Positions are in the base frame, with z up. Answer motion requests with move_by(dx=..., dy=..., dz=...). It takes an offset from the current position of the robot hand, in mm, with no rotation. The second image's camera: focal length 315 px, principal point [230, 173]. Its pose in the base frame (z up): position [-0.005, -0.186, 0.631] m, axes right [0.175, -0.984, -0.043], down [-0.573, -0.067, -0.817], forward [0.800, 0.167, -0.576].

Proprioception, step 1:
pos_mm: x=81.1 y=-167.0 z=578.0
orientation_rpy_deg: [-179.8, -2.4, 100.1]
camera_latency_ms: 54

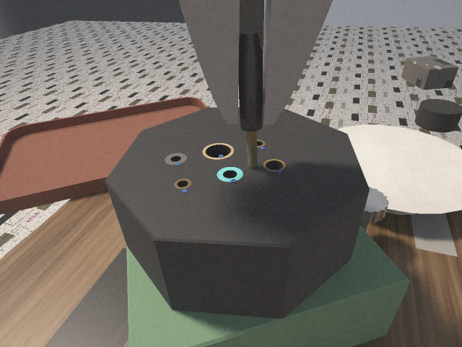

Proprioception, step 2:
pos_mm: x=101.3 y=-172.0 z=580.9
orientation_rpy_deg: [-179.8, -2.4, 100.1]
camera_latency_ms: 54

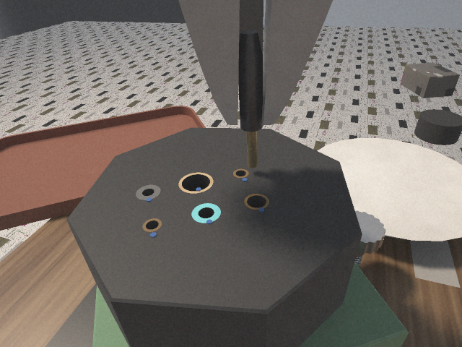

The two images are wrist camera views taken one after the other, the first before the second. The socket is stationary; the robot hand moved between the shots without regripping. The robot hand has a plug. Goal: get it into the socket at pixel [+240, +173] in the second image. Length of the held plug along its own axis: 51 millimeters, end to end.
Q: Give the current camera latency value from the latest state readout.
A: 54 ms

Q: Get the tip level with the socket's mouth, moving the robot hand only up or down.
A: move_by(dx=0.0, dy=0.0, dz=-3.1)
